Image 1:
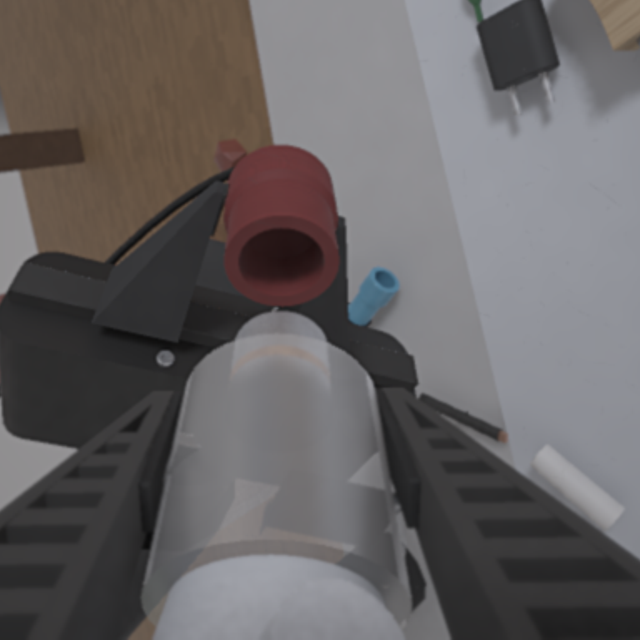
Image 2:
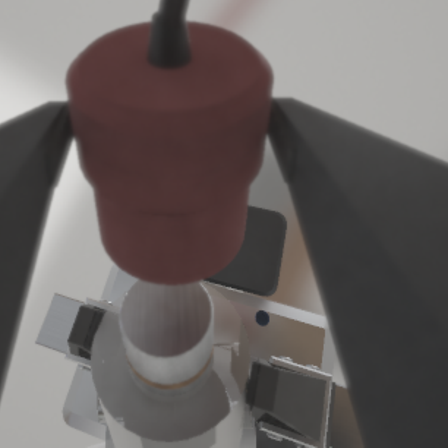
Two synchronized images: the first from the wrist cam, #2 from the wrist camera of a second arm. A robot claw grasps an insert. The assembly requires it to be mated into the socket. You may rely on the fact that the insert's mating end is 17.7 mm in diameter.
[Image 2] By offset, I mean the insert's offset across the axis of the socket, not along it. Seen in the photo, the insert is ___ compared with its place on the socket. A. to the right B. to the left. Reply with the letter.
B

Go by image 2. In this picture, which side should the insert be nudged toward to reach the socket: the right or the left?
It should be nudged toward the right.

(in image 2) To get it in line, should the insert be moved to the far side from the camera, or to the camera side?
To the far side from the camera, 5 mm.

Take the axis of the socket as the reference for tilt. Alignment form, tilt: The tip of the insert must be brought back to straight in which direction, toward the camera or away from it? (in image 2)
The tip must be brought back 2° away from the camera.

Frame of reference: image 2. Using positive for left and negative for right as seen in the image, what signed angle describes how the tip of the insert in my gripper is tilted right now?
2°

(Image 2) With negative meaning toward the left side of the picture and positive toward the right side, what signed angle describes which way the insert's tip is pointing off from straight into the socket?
-2°
